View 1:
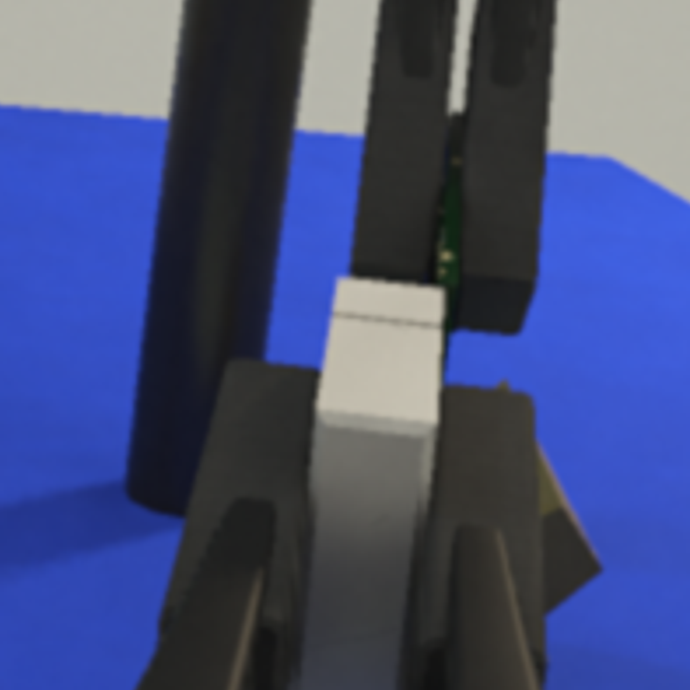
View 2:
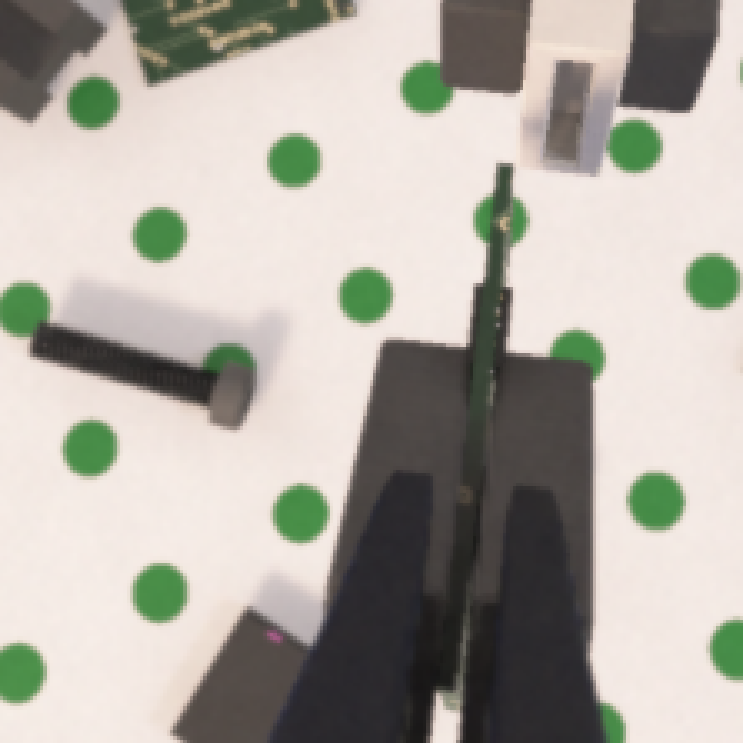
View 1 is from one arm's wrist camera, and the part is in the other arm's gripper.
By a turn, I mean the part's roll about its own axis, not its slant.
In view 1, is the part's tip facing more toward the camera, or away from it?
toward
